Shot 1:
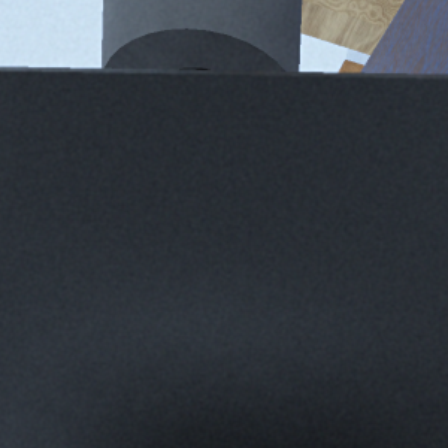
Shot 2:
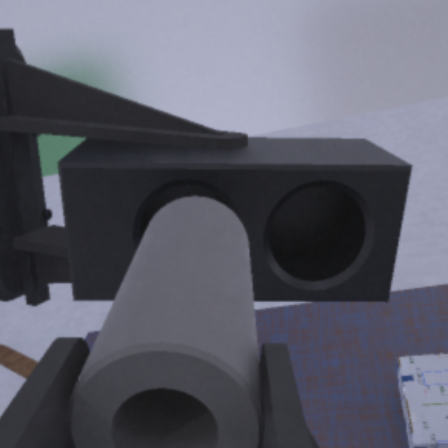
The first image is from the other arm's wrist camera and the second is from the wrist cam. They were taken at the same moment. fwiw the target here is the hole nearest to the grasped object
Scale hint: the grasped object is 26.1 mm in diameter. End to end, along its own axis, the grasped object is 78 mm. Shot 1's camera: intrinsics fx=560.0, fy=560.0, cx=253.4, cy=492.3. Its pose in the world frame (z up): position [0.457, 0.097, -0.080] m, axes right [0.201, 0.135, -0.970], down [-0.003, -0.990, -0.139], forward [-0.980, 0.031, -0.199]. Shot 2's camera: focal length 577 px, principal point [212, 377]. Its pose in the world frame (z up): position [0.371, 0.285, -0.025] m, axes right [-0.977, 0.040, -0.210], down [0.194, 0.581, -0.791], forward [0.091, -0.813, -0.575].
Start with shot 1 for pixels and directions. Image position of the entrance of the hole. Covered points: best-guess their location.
[218, 269]
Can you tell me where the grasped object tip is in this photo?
[201, 105]
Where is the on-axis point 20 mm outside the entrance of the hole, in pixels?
[224, 117]
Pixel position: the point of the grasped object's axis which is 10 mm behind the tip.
[203, 29]
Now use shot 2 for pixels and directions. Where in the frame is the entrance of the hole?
[188, 236]
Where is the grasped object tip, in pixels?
[196, 250]
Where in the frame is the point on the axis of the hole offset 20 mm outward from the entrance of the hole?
[187, 259]
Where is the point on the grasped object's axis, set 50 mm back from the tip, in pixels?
[181, 339]
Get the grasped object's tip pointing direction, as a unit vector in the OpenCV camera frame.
[0.03, -0.50, 0.87]
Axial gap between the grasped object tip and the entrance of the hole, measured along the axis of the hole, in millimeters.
23.1 mm
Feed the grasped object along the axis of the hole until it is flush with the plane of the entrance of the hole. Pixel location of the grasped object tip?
[196, 225]
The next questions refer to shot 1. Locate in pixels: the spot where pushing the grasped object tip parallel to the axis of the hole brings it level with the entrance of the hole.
[194, 275]
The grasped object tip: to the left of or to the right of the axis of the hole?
Left
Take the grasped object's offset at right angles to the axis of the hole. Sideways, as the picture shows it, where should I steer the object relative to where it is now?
Further right
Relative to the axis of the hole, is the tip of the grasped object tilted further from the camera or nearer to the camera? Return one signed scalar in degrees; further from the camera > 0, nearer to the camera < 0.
3
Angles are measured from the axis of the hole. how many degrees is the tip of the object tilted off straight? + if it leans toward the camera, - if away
-3°
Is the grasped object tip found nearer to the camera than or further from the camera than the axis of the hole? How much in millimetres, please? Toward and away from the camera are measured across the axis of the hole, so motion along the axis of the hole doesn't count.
Further, 2.7 mm
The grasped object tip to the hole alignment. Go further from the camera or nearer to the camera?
Nearer
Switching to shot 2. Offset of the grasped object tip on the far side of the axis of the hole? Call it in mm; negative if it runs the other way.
-3.5
